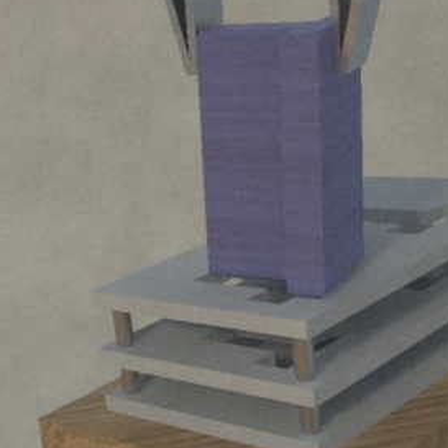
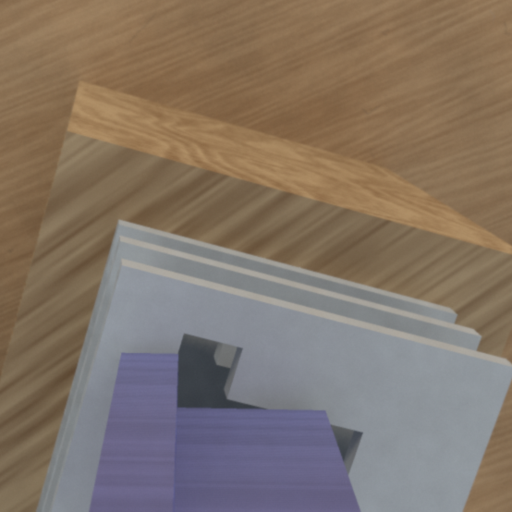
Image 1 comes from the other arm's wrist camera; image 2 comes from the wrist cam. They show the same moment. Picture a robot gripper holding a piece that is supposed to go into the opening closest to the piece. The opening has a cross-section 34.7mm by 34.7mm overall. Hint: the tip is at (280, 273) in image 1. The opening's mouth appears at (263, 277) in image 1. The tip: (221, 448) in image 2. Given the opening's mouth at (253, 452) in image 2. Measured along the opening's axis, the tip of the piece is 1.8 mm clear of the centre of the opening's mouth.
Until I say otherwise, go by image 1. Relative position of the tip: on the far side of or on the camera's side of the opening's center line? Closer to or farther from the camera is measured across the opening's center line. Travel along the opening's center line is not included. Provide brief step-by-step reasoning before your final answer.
Image 1: tip at (280, 273), opening at (263, 277)
Image 2: tip at (221, 448), opening at (253, 452)
Let g be the gap along the axis, d the offset away from image 1's camera, and s the offset to the right in image 1
s ≈ 4.6 mm
In image 1 it looks 0.8 mm out along the axis: 0.96 g + 0.28 d = 0.8
In image 2 it looks -2.1 mm out along the axis: 0.44 g + 0.9 d + 0.05 s = -2.1
Solving: g = 1.9 mm, d = -3.5 mm
Final answer: Camera's side

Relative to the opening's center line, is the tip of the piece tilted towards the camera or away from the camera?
Away

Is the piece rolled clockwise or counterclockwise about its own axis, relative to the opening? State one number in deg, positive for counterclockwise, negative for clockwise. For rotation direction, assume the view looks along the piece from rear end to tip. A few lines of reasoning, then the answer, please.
Across its tip, its midline runs from (224, 268) to (340, 278)
Matched to the opening, that would run from (231, 263) to (333, 283)
So it's rolled about 15° counterclockwise
Final answer: +15

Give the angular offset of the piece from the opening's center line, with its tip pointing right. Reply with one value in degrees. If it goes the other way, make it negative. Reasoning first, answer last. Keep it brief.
Tip at (280, 273)
50 mm back along its center line: (273, 82)
If it were straight, that would be at (259, 82)
The difference has a component of 13.6 px right
At about 4.11 px/mm, that's 13.6 / 4.11 = 3.3 mm
Its rear end leans asin(3.3 / 50) = 4° that way, so its tip points left
Final answer: -4

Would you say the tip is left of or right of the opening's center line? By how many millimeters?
4.6 mm right

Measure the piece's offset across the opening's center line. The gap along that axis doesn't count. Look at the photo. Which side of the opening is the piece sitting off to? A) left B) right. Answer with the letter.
B
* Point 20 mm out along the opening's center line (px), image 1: (254, 204)
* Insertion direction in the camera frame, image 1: [0.15, 0.97, 0.20]
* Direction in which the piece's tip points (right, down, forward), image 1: [0.09, 0.96, 0.26]
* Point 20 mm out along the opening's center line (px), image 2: (271, 508)
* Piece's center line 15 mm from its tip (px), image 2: (224, 487)
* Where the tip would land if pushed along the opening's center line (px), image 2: (220, 444)
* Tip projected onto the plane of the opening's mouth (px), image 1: (281, 279)

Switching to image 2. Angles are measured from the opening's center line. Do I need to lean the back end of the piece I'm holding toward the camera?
No.

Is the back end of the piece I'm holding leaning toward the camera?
Yes.

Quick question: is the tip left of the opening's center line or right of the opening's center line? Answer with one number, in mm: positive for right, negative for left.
-4.9

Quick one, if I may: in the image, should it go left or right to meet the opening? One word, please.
right
